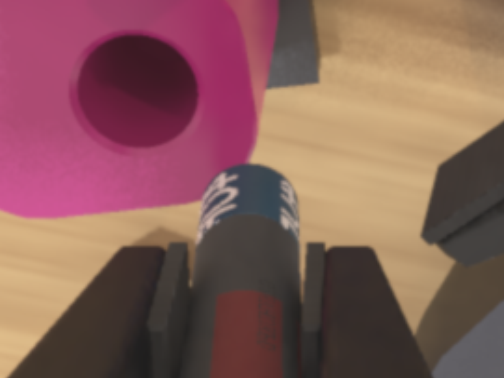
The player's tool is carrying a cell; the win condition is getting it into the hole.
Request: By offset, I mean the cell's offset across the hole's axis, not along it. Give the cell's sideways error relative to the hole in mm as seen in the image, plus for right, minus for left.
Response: +15.0 mm
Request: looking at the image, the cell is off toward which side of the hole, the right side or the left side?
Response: the right side
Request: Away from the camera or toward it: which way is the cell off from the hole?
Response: away
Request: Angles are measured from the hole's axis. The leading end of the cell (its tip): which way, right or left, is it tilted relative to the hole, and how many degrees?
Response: Left, 3°
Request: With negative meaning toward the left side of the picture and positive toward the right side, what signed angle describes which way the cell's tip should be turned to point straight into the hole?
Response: +3°
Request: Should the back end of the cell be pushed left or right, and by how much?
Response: Left, 3°
